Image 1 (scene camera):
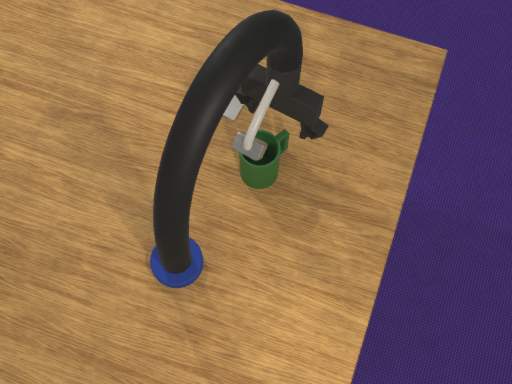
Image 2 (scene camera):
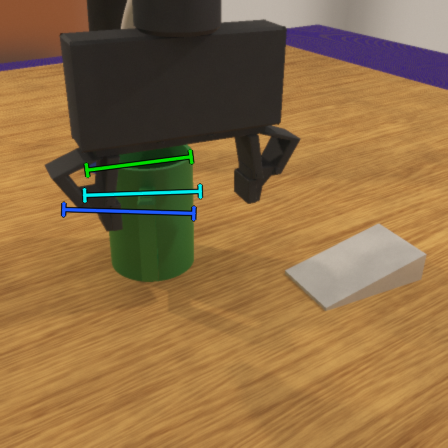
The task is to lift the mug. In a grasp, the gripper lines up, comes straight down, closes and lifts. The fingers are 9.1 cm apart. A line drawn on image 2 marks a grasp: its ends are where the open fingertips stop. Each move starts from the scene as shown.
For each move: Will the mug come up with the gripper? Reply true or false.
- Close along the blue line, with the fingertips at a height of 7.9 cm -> true
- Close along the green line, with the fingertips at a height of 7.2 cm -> false
